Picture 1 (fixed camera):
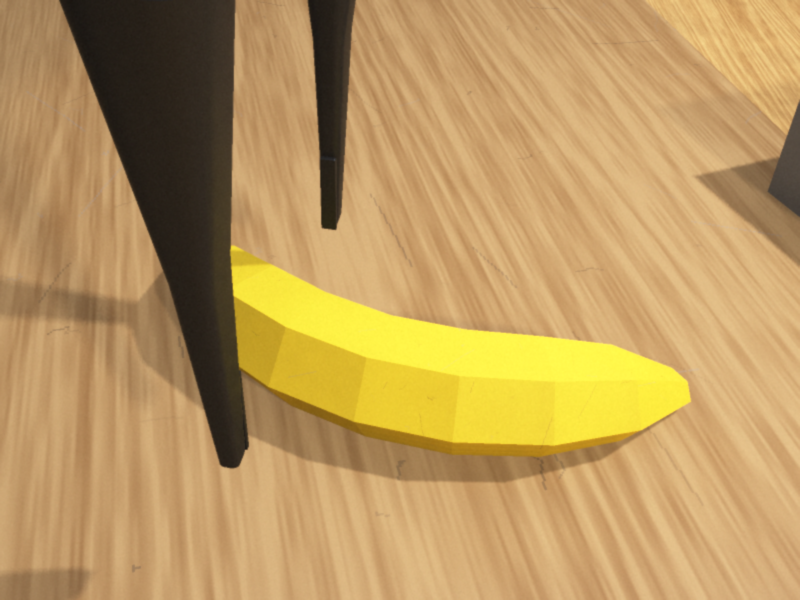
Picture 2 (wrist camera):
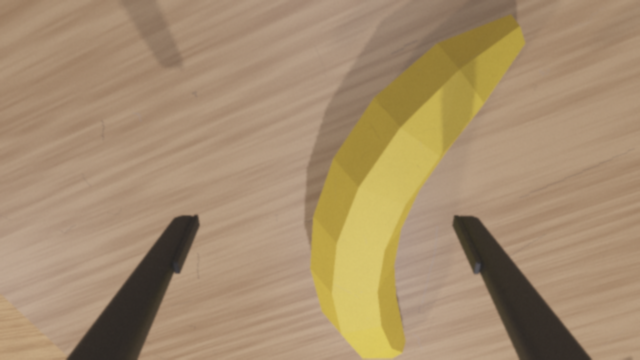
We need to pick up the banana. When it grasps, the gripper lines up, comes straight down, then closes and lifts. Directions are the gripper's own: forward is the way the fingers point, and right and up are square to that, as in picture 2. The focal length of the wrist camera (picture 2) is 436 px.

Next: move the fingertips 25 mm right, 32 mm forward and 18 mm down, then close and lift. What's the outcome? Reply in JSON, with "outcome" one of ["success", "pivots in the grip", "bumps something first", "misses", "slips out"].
{"outcome": "success"}

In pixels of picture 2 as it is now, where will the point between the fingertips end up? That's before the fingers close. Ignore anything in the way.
(389, 209)

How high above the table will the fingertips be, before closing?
9 mm

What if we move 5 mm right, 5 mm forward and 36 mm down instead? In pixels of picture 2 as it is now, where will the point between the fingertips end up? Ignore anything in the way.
(338, 294)

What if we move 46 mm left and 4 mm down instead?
(178, 231)
